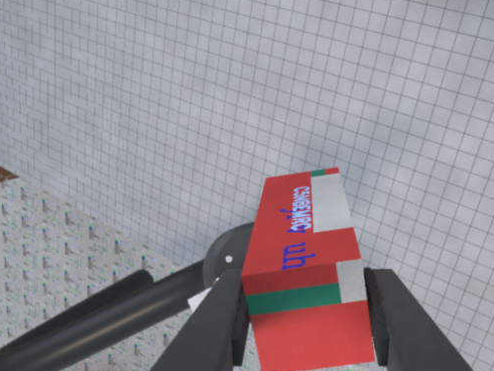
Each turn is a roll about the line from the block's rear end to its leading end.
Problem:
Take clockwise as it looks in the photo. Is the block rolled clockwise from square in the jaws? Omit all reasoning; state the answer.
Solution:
No
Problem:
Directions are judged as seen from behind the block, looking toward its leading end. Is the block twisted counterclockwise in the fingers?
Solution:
Yes
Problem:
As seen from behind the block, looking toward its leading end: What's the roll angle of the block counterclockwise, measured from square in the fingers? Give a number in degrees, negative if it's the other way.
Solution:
9
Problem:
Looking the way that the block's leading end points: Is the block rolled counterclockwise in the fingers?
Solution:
Yes
